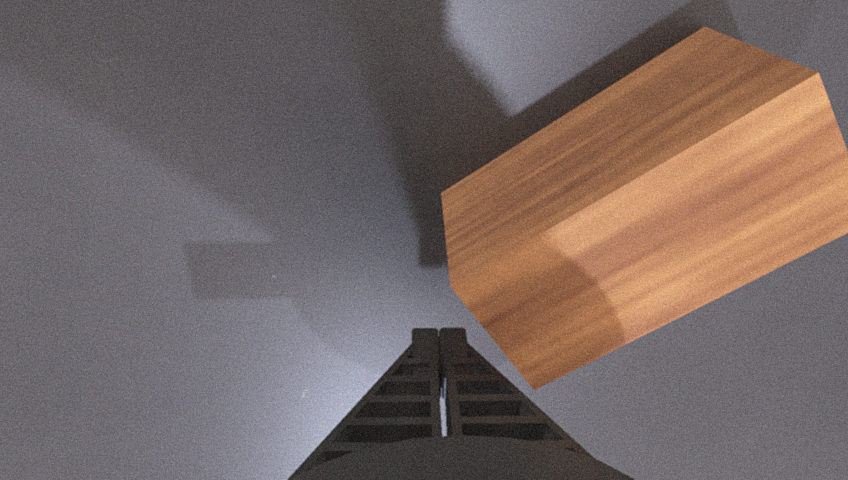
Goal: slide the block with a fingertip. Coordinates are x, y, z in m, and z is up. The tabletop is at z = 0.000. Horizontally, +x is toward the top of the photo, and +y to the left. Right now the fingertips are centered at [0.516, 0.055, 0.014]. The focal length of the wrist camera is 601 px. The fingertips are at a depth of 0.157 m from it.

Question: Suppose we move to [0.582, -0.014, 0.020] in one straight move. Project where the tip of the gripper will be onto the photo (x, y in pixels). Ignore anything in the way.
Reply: [789, 93]

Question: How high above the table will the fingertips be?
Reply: 0.020 m

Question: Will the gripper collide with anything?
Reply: Yes

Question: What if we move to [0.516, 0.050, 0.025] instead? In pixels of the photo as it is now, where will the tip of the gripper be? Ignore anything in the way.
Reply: [461, 364]
